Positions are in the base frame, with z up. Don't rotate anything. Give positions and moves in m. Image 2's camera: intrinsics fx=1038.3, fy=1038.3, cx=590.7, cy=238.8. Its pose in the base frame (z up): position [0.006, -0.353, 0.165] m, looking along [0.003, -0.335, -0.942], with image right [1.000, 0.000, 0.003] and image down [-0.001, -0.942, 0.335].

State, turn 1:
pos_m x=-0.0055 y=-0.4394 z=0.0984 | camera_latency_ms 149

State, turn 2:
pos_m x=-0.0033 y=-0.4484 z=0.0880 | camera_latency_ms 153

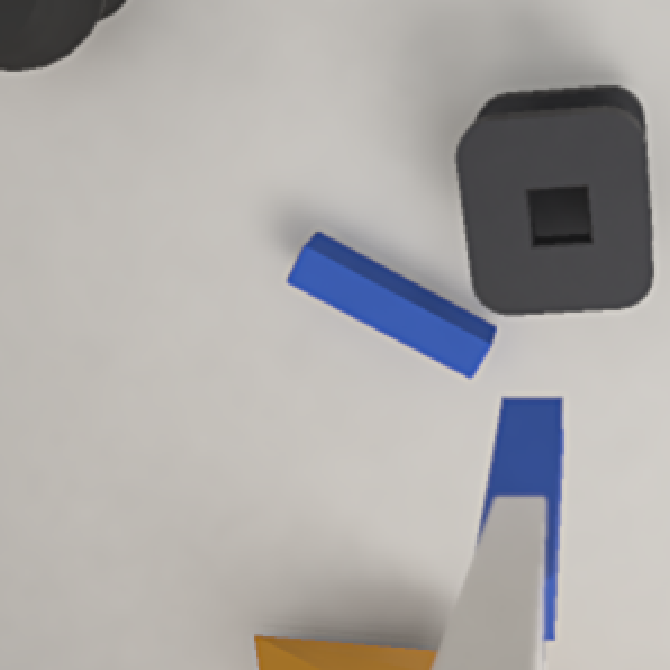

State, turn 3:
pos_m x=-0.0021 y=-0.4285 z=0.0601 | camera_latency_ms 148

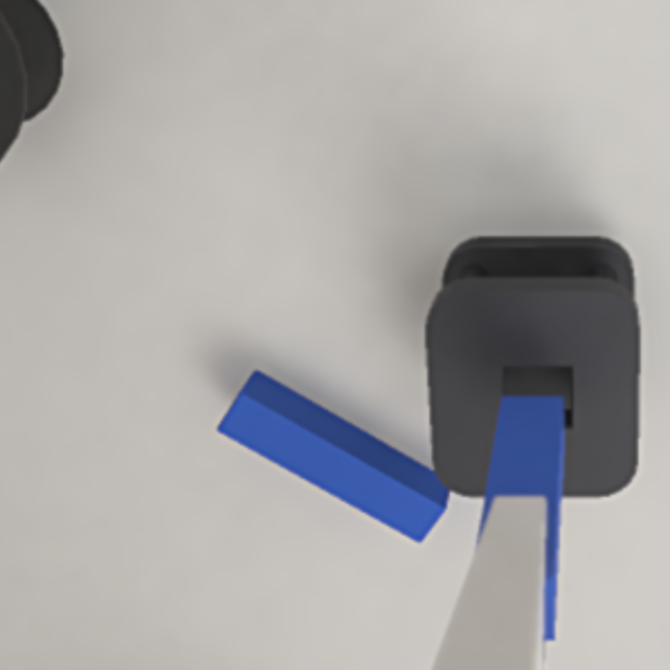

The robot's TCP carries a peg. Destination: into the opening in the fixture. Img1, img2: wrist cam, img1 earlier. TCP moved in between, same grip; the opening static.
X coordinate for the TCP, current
-0.0021 m
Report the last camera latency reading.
148 ms
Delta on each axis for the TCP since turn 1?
x=0.0034 y=0.0109 z=-0.0383
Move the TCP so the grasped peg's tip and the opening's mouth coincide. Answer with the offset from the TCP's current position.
x=0.0003 y=0.0003 z=-0.0072
